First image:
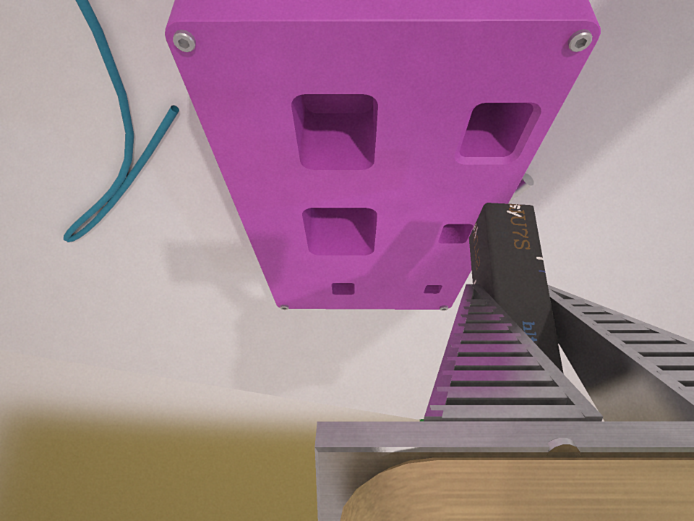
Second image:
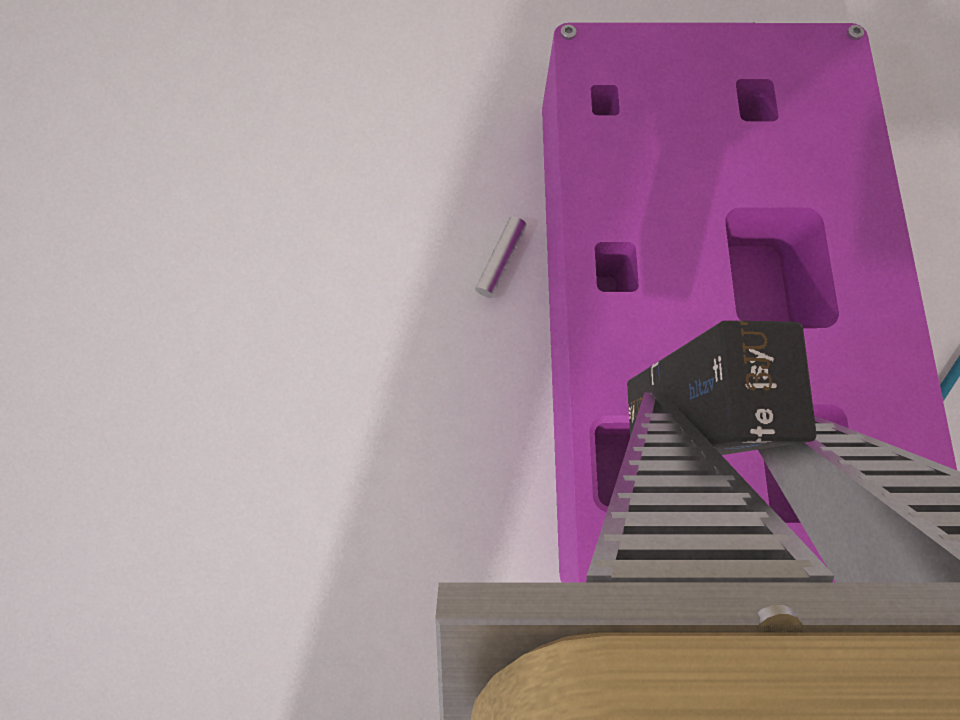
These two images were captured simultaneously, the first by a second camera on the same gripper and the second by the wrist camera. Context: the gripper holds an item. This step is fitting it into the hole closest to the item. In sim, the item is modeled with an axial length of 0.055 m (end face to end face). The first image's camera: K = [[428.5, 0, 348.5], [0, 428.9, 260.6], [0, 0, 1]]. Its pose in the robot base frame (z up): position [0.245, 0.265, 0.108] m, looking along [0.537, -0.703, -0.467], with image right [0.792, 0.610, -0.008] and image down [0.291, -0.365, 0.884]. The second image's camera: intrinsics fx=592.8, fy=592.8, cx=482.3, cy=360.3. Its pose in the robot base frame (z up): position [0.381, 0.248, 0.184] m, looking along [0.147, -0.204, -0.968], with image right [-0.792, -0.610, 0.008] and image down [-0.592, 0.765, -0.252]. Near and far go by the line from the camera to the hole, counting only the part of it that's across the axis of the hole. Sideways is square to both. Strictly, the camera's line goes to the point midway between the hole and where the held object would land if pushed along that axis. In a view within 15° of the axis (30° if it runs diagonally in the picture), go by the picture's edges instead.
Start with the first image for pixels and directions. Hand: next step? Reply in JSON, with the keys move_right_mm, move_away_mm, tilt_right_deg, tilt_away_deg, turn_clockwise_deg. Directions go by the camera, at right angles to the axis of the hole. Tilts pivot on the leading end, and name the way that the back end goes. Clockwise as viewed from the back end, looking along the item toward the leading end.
{"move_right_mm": 3.9, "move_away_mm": -8.0, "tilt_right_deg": 2, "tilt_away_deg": 3, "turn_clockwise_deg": 0}
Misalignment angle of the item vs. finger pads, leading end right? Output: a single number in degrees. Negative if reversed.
4
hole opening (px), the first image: [495, 136]
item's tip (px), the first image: [499, 221]
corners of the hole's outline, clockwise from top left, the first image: [475, 107], [538, 107], [511, 161], [458, 161]
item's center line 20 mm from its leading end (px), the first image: [505, 274]
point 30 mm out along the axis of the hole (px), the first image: [509, 207]
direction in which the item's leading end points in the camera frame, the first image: [0.07, -0.87, 0.49]
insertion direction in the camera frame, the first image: [0.01, -0.88, 0.47]
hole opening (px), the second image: [630, 463]
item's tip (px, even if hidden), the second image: [657, 419]
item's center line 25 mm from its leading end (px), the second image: [697, 405]
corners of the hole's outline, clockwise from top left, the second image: [595, 421], [659, 421], [666, 506], [599, 506]
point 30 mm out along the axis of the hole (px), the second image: [658, 453]
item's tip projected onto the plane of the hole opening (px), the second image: [629, 434]
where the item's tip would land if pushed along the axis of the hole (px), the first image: [486, 153]
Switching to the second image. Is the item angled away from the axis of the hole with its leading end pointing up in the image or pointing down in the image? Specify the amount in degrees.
3° up
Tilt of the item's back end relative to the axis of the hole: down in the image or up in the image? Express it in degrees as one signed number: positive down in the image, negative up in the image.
3
